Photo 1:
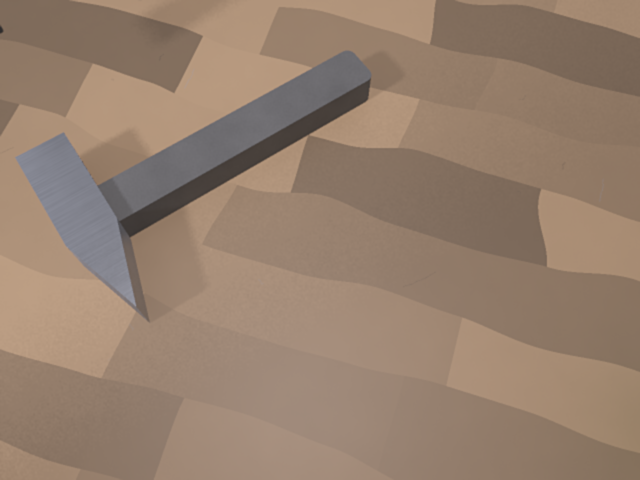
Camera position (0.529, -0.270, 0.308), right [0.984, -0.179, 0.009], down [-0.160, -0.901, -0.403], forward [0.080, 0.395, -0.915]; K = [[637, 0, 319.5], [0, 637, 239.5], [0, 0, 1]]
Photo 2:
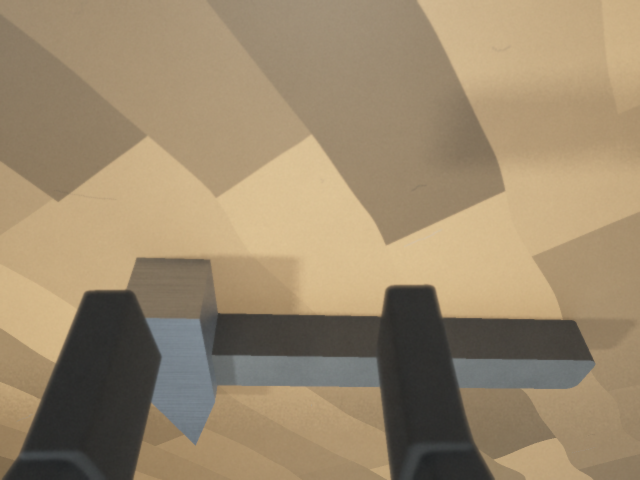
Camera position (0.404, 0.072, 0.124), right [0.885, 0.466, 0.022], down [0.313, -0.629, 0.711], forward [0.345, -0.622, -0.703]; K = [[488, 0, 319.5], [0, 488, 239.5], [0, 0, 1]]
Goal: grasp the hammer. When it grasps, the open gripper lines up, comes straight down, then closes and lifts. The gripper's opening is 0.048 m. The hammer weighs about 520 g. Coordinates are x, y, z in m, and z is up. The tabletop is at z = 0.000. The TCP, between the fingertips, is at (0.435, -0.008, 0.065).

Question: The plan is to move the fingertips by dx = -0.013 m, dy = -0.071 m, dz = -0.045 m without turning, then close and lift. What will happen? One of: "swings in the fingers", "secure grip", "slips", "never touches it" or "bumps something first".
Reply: secure grip
